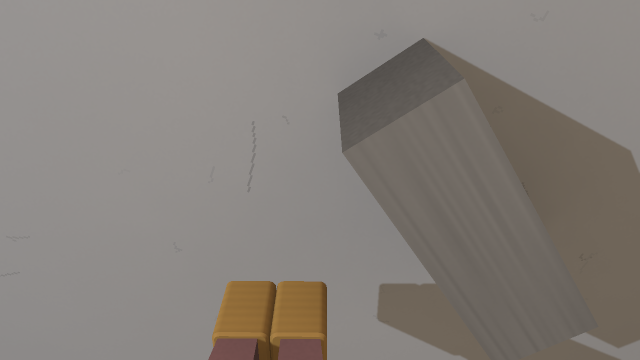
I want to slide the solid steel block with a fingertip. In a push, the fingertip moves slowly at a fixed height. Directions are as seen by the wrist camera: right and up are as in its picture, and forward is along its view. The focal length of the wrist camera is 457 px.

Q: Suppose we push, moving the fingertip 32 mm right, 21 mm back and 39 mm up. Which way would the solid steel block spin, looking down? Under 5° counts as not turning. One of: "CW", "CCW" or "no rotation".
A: CW
